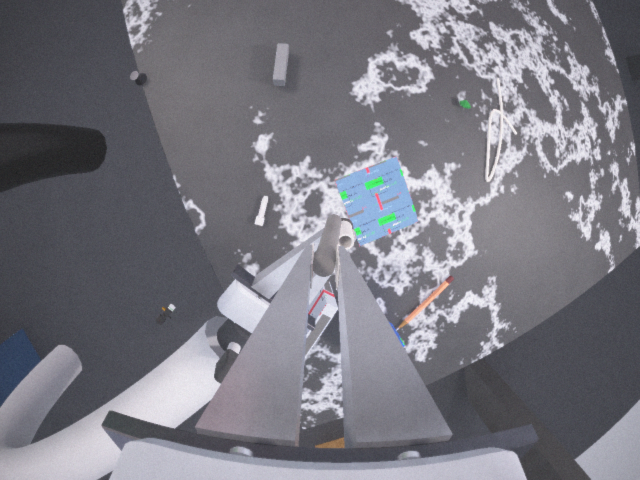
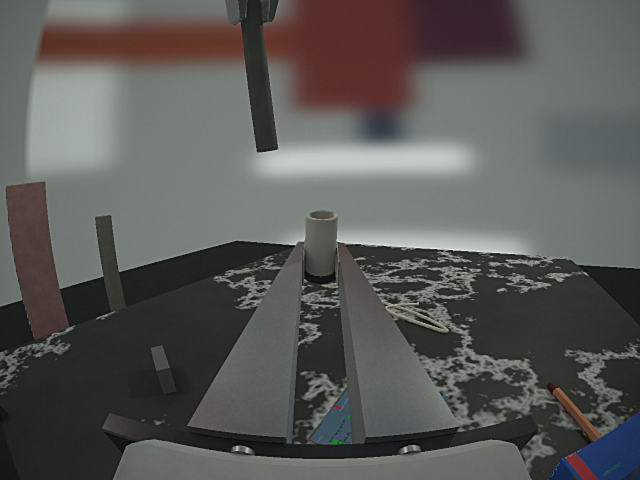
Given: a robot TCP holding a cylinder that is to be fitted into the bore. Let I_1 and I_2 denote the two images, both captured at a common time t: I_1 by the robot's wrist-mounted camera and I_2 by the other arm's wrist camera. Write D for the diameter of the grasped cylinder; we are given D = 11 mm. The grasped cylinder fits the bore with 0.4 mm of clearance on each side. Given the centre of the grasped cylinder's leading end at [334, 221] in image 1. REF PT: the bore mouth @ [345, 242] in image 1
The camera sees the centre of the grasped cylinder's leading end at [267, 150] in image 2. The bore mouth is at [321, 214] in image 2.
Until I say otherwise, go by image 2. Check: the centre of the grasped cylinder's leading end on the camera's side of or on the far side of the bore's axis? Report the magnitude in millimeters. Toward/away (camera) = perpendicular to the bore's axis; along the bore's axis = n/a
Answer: Far side, 18 mm

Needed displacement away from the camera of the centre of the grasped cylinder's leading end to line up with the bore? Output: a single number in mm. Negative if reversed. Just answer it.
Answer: -18

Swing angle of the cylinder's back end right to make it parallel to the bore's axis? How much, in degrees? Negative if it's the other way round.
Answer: 8

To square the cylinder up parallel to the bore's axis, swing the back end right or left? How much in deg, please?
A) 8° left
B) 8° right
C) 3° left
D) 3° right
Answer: B

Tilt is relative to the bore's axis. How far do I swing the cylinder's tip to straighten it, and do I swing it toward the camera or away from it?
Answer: 3°, away from the camera

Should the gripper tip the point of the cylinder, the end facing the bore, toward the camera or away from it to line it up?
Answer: Away from it
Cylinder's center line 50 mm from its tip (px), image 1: [328, 244]
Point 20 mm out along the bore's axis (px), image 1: [346, 253]
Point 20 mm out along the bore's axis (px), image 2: [323, 173]
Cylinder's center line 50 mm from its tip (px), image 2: [255, 54]
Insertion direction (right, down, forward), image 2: [-0.03, 0.91, 0.41]
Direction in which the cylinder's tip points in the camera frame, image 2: [0.11, 0.92, 0.37]
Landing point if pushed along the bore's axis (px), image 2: [268, 203]
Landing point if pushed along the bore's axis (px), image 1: [333, 208]
